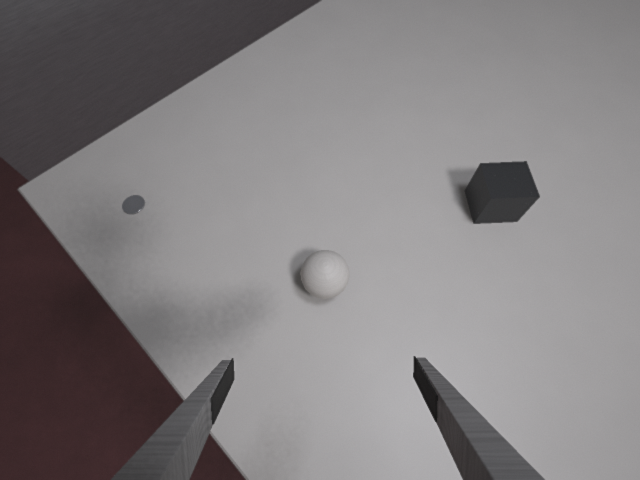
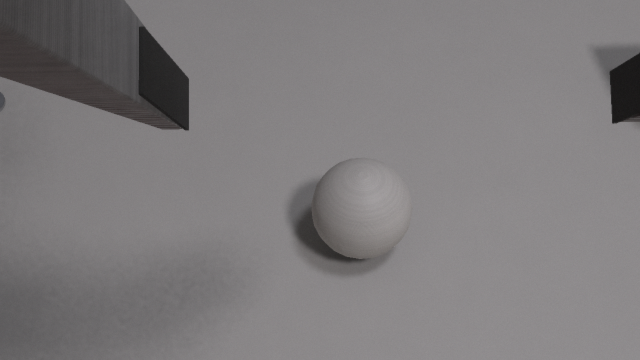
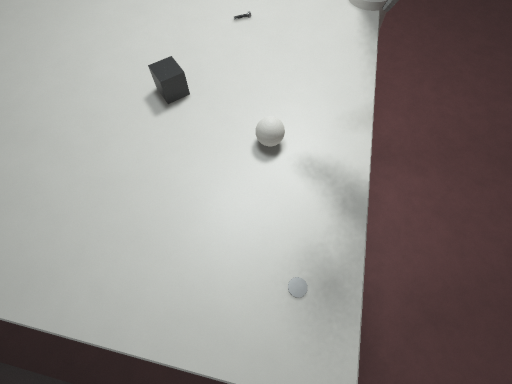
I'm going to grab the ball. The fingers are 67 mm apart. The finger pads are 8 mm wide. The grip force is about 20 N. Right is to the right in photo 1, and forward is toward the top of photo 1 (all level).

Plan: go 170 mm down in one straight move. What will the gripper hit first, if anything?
Nothing
